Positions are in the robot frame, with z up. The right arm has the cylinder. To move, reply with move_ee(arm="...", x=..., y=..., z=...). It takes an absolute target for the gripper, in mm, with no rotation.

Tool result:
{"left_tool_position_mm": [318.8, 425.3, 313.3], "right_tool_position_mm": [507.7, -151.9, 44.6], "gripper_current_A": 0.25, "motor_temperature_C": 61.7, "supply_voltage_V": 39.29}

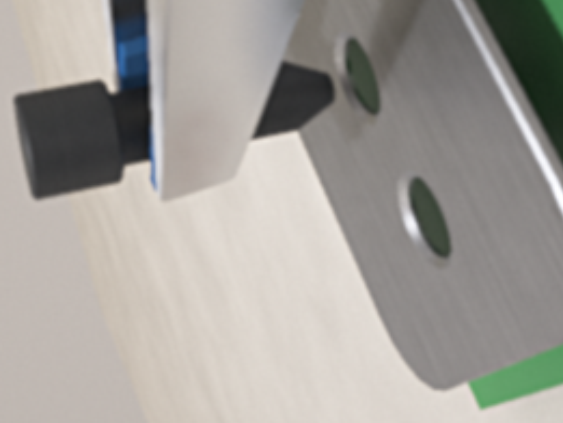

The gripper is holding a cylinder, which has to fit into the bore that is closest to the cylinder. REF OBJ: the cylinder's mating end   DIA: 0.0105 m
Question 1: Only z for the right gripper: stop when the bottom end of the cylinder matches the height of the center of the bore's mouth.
move_ee(arm="right", x=507.7, y=-151.9, z=40.1)
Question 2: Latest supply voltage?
39.29 V
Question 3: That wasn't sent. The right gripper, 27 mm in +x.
move_ee(arm="right", x=534.7, y=-151.9, z=44.6)
